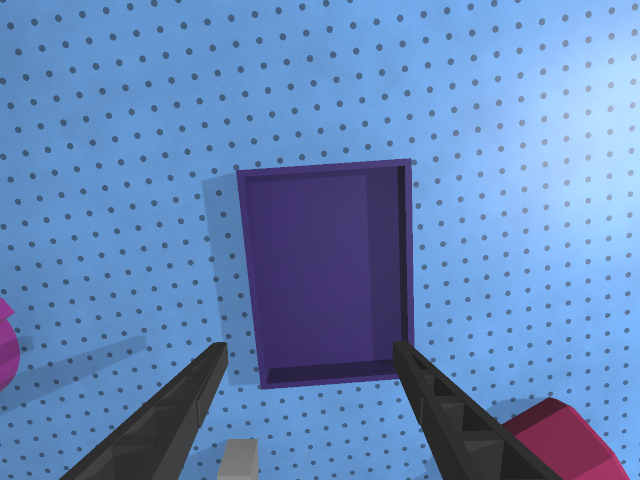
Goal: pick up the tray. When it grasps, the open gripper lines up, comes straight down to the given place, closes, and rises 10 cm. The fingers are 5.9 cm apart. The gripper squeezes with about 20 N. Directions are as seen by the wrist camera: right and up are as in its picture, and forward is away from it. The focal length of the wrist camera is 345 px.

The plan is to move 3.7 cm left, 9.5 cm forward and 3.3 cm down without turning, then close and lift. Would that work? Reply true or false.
false

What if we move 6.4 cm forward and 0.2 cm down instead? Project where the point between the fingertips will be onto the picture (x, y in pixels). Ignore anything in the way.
(313, 318)

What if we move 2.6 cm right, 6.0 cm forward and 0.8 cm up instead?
(361, 300)
